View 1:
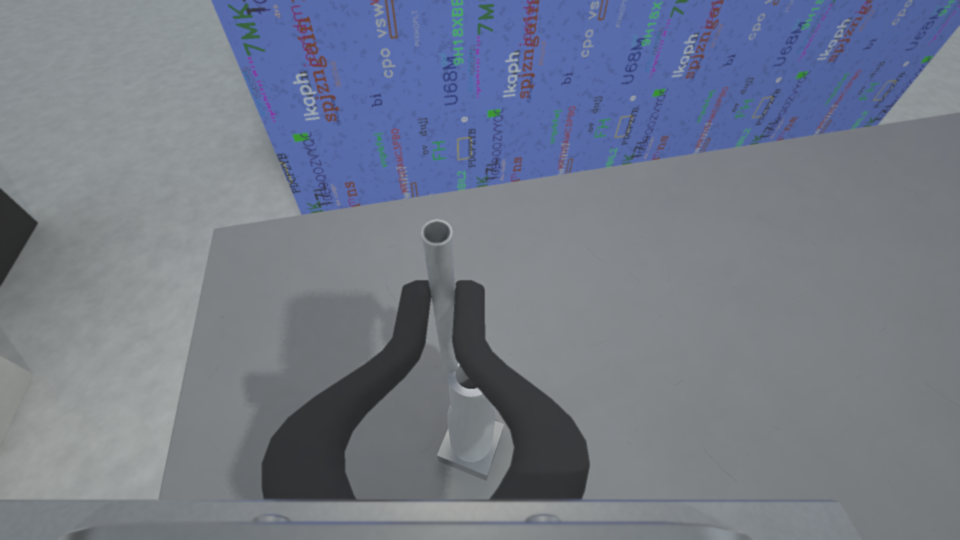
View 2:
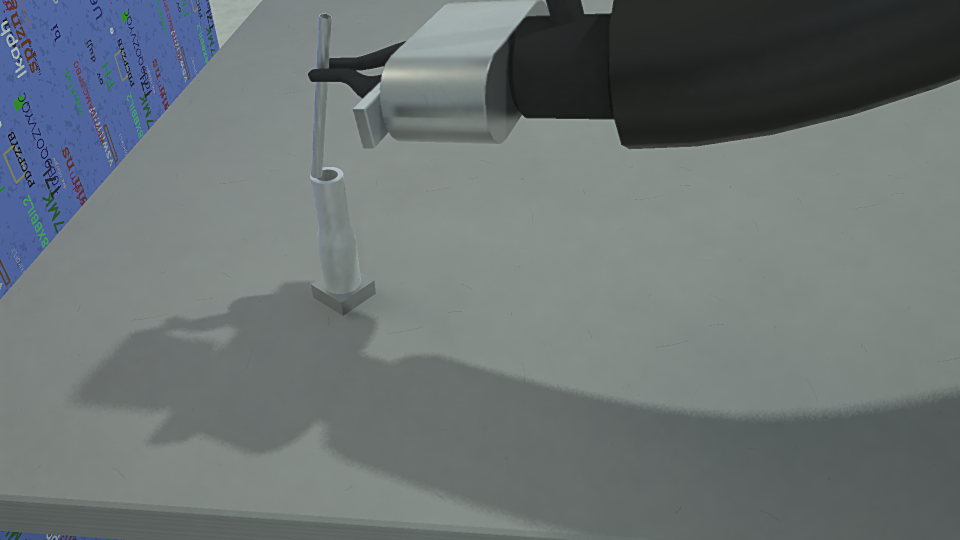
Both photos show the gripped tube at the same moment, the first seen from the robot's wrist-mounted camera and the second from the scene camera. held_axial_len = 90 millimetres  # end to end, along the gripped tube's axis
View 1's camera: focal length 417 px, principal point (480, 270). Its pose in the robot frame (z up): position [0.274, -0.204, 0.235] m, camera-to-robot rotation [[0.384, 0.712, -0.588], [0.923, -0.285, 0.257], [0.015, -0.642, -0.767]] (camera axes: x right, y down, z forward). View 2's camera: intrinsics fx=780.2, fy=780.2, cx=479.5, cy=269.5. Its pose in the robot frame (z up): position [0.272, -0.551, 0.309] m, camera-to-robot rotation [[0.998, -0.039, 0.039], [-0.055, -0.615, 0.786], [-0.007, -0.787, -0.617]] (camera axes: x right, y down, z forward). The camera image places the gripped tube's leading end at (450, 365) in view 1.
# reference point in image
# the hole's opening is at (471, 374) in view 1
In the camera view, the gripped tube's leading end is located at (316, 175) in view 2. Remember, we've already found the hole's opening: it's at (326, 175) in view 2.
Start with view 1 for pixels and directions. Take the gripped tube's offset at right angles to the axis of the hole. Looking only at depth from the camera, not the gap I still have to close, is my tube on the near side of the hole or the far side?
It's on the far side.
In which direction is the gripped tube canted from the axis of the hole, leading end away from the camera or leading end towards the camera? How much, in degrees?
11° away
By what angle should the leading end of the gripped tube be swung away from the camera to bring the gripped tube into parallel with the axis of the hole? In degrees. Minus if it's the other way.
-11
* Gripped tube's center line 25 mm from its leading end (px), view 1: (448, 344)
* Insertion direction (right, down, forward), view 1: [-0.02, 0.64, 0.77]
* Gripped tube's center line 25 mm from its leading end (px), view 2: (318, 135)
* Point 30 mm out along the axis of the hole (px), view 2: (319, 126)
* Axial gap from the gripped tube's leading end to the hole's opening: 4.3 mm
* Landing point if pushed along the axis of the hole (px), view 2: (317, 182)
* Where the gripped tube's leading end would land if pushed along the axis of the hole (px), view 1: (450, 371)
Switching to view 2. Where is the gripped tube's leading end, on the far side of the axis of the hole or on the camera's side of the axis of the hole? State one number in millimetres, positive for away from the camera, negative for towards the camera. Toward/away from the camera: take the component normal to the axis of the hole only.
-6.0
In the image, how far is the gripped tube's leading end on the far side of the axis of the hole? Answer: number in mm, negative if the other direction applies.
-6.0
